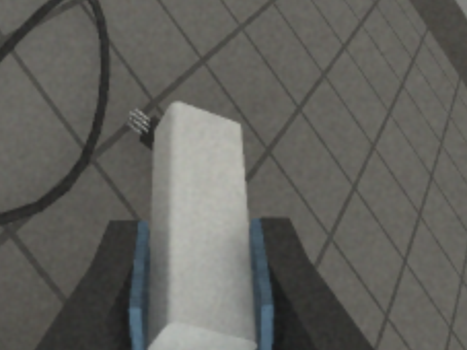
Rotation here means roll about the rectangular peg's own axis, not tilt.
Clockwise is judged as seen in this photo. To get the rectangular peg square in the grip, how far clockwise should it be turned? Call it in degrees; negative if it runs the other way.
-27
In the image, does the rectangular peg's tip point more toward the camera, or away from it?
away
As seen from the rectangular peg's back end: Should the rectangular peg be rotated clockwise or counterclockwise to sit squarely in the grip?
counterclockwise
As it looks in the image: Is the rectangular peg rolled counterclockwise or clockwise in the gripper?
clockwise
